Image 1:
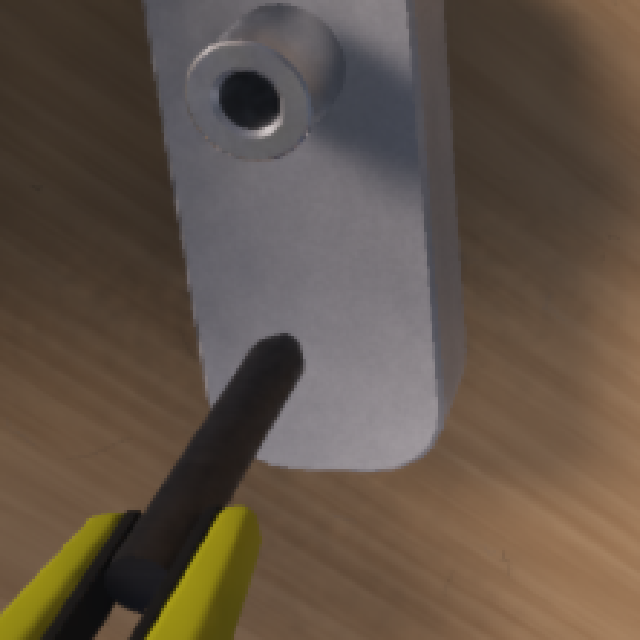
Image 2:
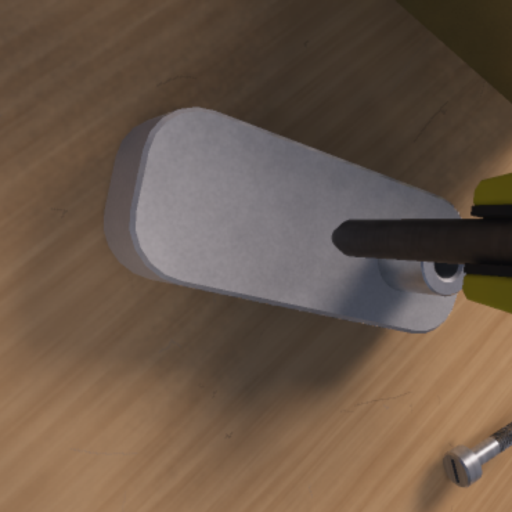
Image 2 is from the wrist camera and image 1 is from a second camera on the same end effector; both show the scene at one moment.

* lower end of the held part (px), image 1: [285, 346]
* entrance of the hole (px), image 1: [247, 103]
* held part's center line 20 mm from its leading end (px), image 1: [234, 430]
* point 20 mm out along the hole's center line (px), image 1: [188, 164]
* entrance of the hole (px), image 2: [448, 262]
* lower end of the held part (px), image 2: [340, 237]
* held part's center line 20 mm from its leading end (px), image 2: [405, 239]
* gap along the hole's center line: 4 mm
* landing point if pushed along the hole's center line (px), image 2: [330, 237]
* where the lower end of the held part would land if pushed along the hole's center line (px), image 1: [293, 333]
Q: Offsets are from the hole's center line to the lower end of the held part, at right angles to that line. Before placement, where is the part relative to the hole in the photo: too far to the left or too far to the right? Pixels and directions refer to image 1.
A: It's too far to the right.
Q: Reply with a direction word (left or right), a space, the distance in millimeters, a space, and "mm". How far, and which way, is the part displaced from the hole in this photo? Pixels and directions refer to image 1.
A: right 1 mm
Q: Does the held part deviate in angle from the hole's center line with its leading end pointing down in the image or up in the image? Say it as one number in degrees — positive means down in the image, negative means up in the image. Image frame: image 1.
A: 0
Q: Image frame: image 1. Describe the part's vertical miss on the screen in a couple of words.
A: Too far down
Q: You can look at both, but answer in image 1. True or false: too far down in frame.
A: True
